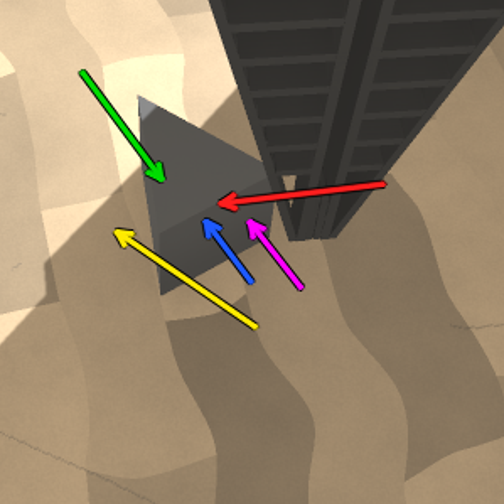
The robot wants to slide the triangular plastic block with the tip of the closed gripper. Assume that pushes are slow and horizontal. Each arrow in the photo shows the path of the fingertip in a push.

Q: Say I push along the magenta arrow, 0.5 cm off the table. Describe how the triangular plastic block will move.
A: It slides, and turns counterclockwise by about 25° (seen from above).
